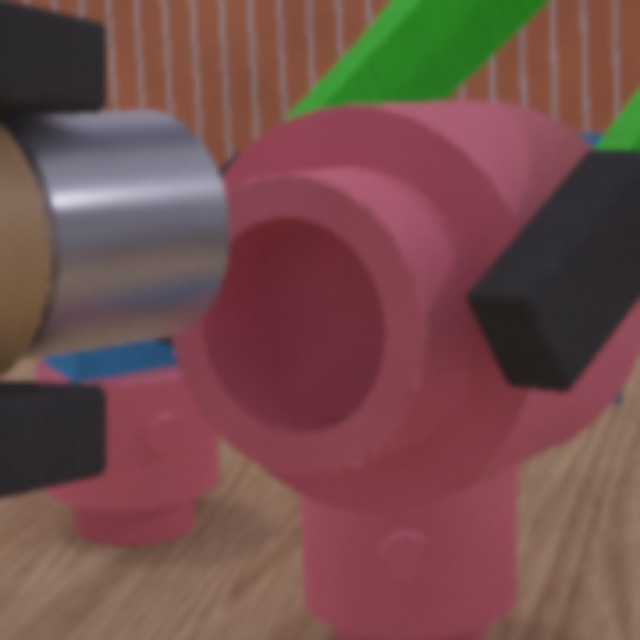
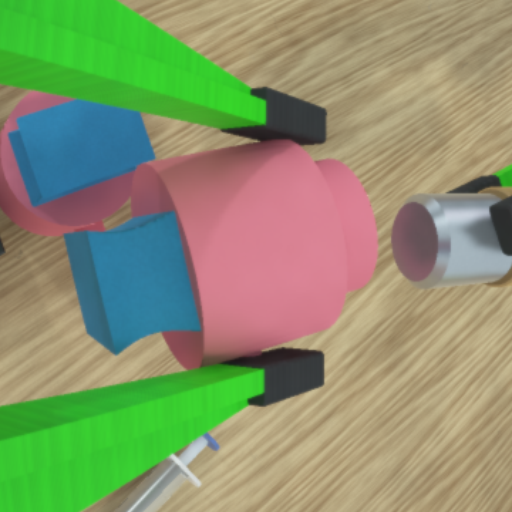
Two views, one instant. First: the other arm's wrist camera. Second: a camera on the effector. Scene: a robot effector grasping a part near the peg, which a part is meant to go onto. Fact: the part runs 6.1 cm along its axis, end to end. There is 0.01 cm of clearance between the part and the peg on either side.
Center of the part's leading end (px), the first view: (290, 326)
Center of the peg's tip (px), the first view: (164, 222)
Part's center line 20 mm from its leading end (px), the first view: (386, 304)
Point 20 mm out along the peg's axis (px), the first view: (299, 208)
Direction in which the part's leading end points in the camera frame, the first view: [-0.60, 0.09, -0.79]
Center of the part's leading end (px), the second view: (340, 224)
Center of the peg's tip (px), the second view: (413, 241)
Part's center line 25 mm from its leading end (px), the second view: (245, 248)
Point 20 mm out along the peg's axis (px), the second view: (339, 246)
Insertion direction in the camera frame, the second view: [0.85, -0.06, 0.52]
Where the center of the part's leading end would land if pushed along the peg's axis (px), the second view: (385, 222)
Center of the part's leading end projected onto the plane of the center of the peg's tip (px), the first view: (201, 341)
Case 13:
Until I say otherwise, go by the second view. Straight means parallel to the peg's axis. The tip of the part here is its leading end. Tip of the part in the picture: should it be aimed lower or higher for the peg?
lower
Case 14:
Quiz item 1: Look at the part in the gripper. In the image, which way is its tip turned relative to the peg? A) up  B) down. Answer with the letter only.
A
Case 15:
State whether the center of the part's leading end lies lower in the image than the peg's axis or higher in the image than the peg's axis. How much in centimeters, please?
0.49 cm higher
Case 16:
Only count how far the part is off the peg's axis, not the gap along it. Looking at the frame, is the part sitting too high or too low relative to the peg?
Too high
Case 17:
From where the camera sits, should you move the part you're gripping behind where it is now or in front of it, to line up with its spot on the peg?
In front
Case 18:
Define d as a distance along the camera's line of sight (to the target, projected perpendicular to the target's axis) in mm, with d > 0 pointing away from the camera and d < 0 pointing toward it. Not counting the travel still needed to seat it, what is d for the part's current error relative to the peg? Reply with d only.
11.7
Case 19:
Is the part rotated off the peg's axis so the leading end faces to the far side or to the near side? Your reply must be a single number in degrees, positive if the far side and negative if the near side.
-0.3
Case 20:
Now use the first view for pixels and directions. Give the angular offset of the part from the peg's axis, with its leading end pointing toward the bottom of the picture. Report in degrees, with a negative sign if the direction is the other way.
+1.2
